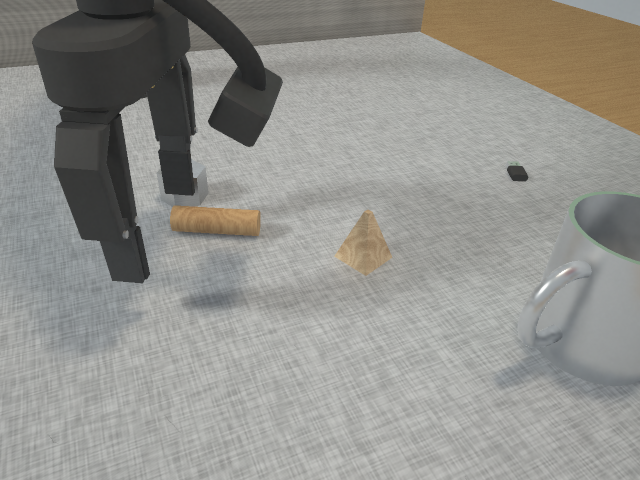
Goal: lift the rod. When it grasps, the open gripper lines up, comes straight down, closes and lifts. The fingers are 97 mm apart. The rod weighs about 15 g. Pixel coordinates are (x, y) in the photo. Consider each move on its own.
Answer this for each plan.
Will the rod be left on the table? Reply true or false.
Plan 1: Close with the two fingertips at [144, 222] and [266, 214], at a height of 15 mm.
false
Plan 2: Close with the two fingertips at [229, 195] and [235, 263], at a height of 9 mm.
false
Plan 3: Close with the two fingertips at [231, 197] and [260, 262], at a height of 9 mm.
false
